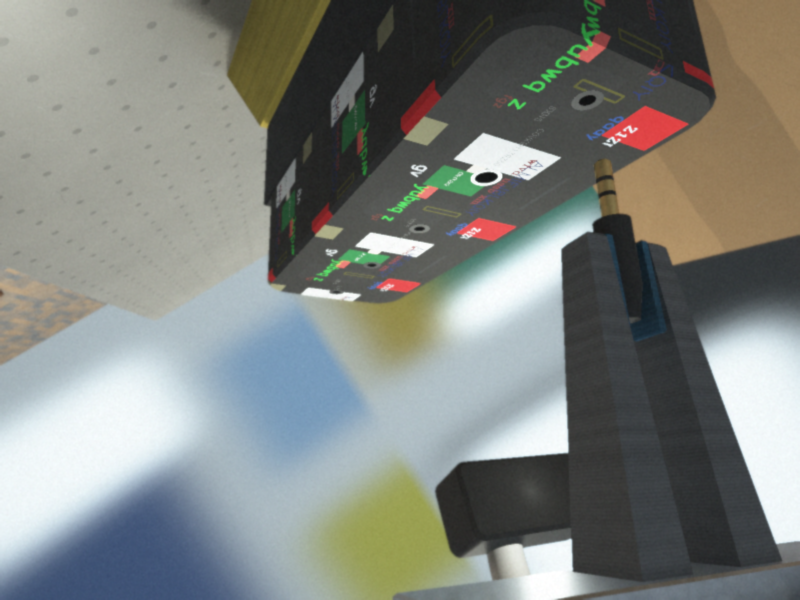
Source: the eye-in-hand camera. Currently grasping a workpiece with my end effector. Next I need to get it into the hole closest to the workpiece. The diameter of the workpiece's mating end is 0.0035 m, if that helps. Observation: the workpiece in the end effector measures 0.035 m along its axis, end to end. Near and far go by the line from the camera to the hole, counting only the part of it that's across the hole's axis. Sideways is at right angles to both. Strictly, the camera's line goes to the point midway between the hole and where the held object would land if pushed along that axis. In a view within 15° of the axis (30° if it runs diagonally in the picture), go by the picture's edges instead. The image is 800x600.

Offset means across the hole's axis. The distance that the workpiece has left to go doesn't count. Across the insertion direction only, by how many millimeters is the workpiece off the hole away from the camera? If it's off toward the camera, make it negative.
-2.7 mm

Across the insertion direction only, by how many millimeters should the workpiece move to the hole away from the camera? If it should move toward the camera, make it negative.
+2.7 mm

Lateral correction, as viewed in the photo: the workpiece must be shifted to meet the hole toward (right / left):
Left
